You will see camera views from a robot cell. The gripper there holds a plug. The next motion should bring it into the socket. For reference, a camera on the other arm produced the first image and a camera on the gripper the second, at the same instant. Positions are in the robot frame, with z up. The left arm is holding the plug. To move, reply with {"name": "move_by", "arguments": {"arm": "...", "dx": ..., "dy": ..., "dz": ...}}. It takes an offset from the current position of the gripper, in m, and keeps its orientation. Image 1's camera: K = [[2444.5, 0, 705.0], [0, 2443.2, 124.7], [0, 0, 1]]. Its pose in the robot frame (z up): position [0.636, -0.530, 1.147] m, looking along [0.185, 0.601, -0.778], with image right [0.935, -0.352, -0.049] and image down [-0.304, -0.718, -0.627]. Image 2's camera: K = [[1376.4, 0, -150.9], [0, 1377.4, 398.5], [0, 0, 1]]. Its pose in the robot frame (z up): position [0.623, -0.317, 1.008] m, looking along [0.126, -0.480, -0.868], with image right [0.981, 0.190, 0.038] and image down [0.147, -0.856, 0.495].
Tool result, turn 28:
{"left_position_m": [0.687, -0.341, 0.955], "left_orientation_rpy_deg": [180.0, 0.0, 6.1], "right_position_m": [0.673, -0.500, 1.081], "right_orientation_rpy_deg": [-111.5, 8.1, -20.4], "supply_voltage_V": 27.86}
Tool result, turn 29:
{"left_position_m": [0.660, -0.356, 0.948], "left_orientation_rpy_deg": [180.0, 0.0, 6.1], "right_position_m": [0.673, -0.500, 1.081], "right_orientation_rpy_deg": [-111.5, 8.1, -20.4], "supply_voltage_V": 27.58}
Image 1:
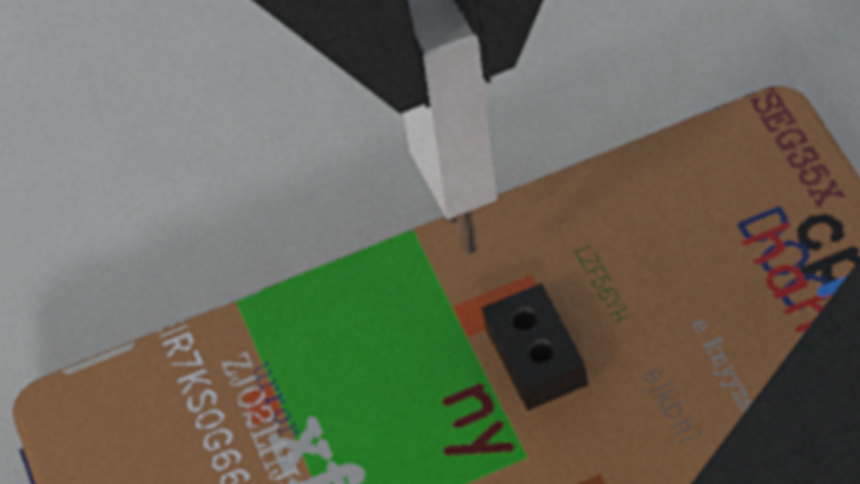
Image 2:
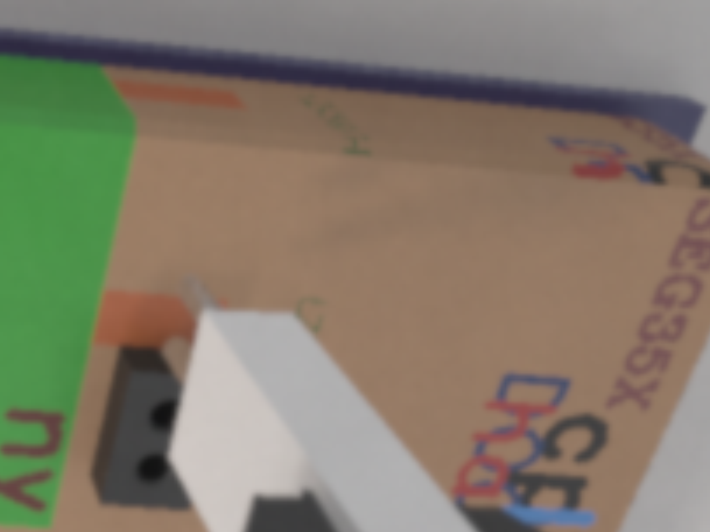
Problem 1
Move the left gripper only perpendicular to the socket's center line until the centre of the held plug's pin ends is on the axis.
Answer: {"name": "move_by", "arguments": {"arm": "left", "dx": 0.004, "dy": -0.014, "dz": 0.000}}
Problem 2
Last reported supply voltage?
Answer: 27.58 V
